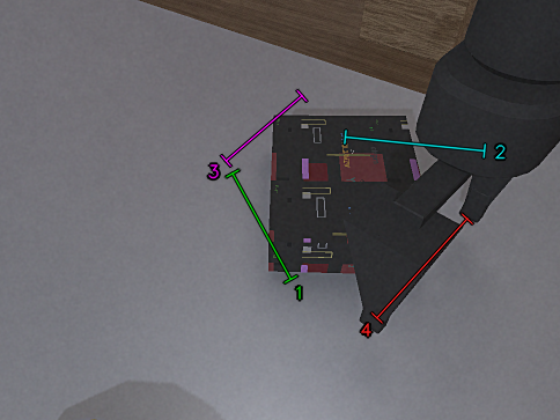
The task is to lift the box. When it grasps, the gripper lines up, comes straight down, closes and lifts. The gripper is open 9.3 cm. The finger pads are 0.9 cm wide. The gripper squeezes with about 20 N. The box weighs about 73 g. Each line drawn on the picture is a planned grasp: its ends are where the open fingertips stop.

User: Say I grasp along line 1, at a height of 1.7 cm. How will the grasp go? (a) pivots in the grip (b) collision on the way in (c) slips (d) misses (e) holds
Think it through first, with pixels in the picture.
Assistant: Open fingertips: (232, 173) and (290, 279)
Way in: clear.
The fingers overlap it by 1.0 cm from their tips.
They meet a corner or a slope.
That's too steep for friction to hold.
Answer: c
